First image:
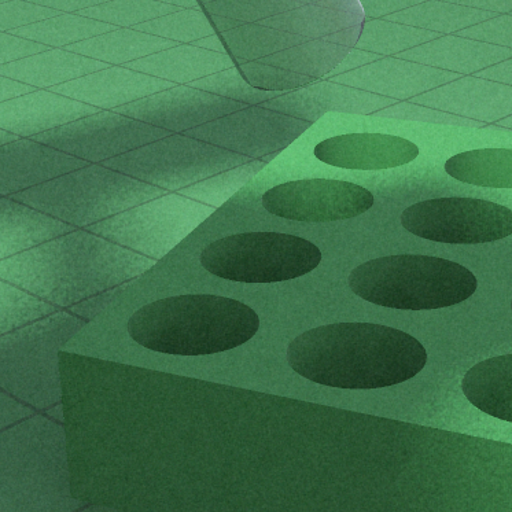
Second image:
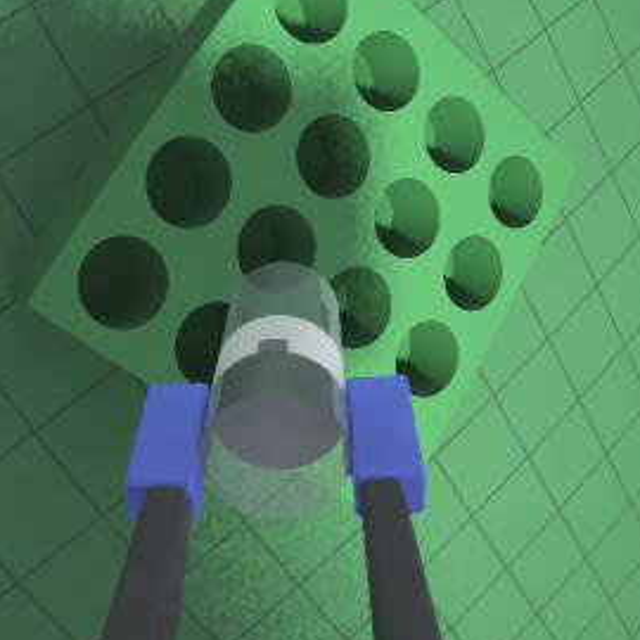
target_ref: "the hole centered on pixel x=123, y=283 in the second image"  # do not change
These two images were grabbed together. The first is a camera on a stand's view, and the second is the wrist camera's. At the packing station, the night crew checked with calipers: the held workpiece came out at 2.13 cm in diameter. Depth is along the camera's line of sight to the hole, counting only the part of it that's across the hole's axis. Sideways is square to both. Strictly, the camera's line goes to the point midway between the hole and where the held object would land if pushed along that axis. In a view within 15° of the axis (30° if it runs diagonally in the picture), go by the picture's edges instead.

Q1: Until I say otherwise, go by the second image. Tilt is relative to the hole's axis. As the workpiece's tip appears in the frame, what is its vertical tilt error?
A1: Tip tilted up

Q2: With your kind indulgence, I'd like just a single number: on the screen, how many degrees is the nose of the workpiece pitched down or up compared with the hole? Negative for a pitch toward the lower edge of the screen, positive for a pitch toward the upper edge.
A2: +23.0°

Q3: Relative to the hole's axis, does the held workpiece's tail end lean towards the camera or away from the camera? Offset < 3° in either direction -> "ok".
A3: towards

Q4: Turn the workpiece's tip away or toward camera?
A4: toward

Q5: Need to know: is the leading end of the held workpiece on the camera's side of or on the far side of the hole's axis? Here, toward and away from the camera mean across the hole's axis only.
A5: far side

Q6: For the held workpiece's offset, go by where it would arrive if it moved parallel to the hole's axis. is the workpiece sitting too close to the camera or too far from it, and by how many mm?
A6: too far from the camera, 18.1 mm

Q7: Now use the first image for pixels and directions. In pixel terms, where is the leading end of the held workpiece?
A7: x=302, y=44

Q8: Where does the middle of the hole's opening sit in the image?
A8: x=193, y=323

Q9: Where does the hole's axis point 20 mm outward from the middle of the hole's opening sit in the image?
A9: x=189, y=216

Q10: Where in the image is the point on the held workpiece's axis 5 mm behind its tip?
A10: x=290, y=21

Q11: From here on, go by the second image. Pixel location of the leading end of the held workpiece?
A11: x=284, y=310

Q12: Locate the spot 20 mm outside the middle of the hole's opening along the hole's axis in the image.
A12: x=150, y=292

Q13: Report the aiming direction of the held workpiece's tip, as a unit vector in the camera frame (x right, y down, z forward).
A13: [-0.05, -0.20, 0.98]

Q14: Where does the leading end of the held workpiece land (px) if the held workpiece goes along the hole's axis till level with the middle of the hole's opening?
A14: x=196, y=286

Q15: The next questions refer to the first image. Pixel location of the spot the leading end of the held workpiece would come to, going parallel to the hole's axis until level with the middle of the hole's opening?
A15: x=300, y=315

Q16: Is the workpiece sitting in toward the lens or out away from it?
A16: out

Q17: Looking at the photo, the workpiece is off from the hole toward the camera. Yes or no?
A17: No

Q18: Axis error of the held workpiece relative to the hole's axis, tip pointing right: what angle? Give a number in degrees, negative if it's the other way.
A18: 24.1

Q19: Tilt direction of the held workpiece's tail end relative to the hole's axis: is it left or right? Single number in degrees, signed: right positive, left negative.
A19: -24.1
